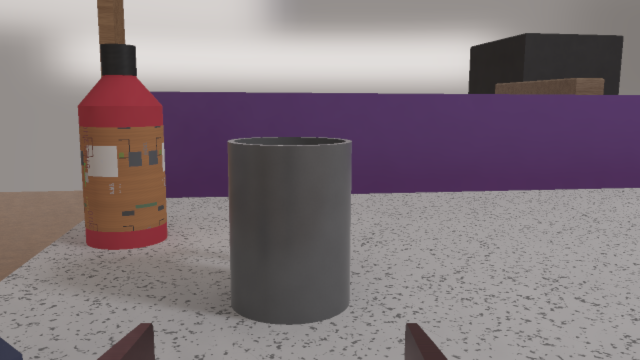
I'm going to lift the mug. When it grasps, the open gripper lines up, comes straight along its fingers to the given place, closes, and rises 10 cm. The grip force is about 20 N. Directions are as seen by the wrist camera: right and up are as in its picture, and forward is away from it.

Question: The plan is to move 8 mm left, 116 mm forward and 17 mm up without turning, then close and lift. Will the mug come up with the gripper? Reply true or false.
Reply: false

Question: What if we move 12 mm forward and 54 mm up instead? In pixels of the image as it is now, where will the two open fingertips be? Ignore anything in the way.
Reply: (166, 169) and (398, 170)

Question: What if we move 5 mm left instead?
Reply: (137, 348) and (387, 348)

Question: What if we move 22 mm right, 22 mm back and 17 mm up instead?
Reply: (214, 311) and (504, 311)

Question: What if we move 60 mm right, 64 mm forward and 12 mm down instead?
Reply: (345, 327) and (522, 327)
